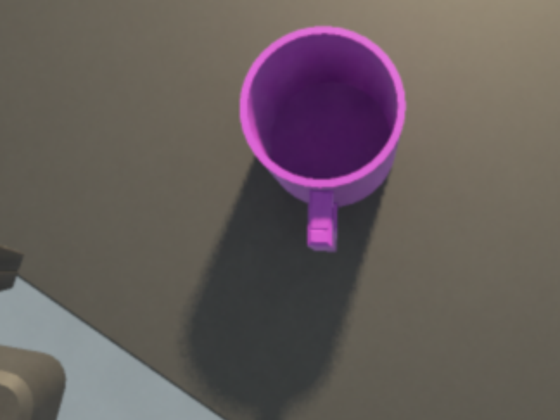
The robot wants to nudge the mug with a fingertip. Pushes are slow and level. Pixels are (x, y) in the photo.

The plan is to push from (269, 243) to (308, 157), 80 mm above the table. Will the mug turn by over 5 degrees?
No.
